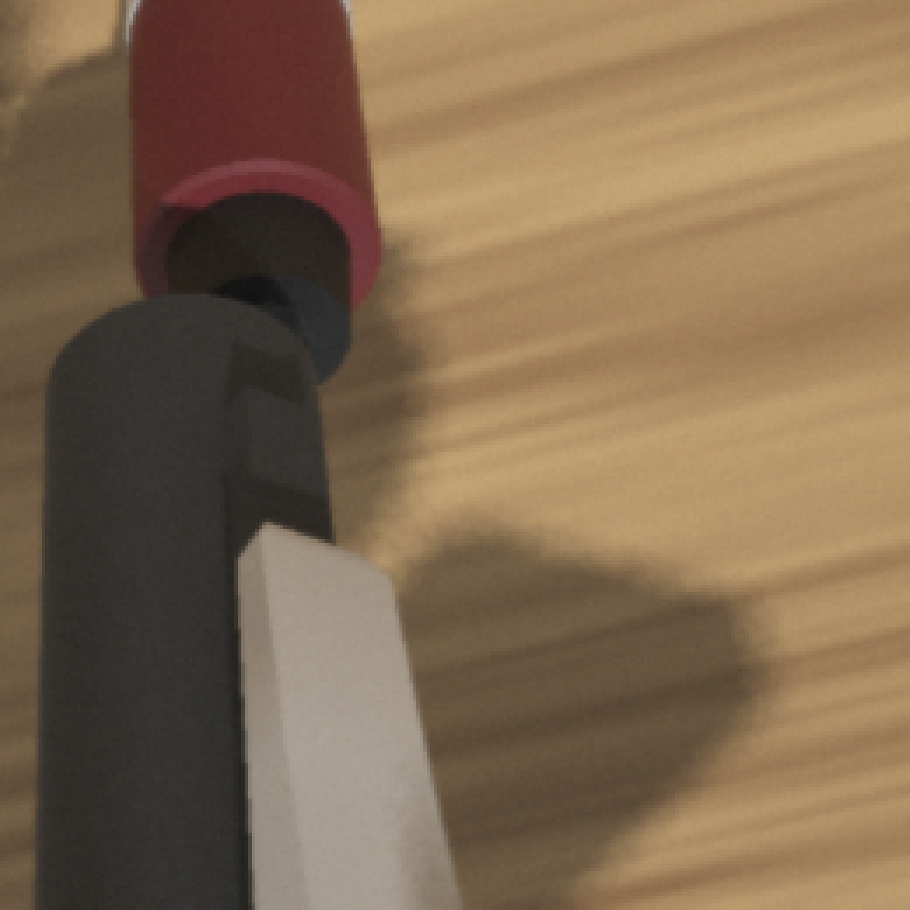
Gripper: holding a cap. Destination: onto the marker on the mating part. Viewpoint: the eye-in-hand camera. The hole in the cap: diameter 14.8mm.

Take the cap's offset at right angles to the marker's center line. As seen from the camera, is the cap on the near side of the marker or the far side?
near
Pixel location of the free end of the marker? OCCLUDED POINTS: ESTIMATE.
(269, 394)
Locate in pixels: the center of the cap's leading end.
(182, 392)
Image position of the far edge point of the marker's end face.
(270, 415)
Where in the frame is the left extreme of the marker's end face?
(240, 396)
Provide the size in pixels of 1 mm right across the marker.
14.6
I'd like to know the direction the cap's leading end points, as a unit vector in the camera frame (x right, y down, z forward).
[-0.07, -0.54, 0.84]
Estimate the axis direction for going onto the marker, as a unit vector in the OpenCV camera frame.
[-0.07, -0.54, 0.84]
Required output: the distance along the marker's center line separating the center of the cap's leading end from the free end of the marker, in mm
2.5 mm
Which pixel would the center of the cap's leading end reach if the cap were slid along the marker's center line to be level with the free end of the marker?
(181, 365)
